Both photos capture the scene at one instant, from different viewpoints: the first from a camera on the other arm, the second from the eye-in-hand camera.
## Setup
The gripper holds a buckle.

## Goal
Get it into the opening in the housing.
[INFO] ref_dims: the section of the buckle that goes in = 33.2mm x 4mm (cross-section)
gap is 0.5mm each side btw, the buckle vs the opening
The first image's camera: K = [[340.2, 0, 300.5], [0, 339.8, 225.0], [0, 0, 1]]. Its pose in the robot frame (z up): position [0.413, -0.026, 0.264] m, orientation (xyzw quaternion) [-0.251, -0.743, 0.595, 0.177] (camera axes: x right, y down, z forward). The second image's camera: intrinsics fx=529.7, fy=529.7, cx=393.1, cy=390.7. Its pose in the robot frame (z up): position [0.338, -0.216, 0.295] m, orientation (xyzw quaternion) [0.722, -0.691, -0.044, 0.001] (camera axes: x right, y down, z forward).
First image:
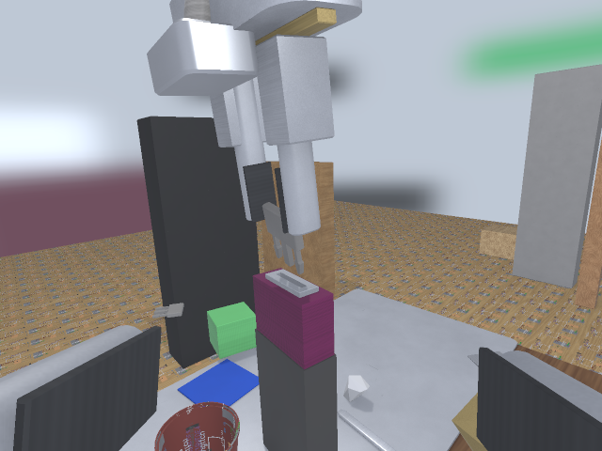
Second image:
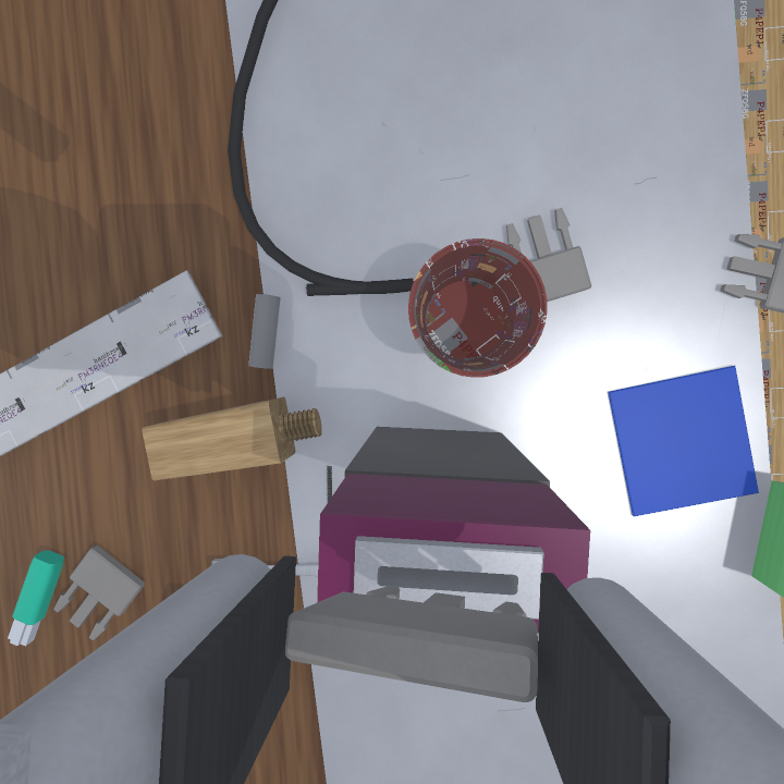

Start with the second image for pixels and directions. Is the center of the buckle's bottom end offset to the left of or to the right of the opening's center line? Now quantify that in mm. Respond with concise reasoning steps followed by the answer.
Leading end at (450, 603), opening at (447, 580)
Gap along the axis ≈ 12.1 mm
Pushed straight in, it lands at (447, 580)
Its miss has a component of 0.7 px to the right
Scale that way ≈ 4.1 px/mm
Offset = 0.7 / 4.1 = 0.2 mm
Answer: Right, 0.2 mm
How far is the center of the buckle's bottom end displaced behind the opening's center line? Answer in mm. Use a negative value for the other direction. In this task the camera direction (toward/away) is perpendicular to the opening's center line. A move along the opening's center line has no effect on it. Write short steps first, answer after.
The second image: leading end at (450, 603), opening at (447, 580)
The first image: leading end at (289, 264), opening at (290, 279)
Let g be the gap along the axis, d the offset away from the second image's camera, and s the offset to the right in the second image
s ≈ 0.2 mm
In the second image it looks 4.9 mm out along the axis: 0.4 g + 0.92 d = 4.9
In the first image it looks 11.2 mm out along the axis: 0.93 g + 0.25 d + 0.29 s = 11.2
Solving: g = 11.9 mm, d = 0.1 mm
Answer: 0.1
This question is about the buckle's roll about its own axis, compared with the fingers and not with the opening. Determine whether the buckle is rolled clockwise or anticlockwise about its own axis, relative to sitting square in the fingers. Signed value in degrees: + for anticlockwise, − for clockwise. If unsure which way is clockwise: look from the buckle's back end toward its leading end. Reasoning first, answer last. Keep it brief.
Across its leading end, its midline runs from (385, 594) to (519, 613)
Square in the fingers, that would run from (385, 596) to (519, 611)
So it's rolled about 2° clockwise
Answer: -2
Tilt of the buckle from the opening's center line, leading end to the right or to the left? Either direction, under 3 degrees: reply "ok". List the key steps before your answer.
Leading end at (450, 603)
30 mm back along its center line: (422, 632)
If it were straight, that would be at (458, 687)
The difference has a component of 30.1 px to the left
At about 5.99 px/mm, that's 30.1 / 5.99 = 5.0 mm
Its back end leans asin(5.0 / 30) = 10° that way, so its leading end points to the right
Answer: Right
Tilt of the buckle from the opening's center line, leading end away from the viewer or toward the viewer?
Away
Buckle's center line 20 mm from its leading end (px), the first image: (285, 242)
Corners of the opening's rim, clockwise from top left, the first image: (275, 274), (281, 272), (307, 285), (301, 287)
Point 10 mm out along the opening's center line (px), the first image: (290, 266)
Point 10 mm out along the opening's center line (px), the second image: (448, 599)
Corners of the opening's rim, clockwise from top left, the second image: (377, 565), (518, 575), (517, 595), (377, 585)
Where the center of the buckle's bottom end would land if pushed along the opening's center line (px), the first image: (290, 279)
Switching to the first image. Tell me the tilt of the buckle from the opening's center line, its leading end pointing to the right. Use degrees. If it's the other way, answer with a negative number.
6
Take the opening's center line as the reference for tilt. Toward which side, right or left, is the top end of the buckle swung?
left
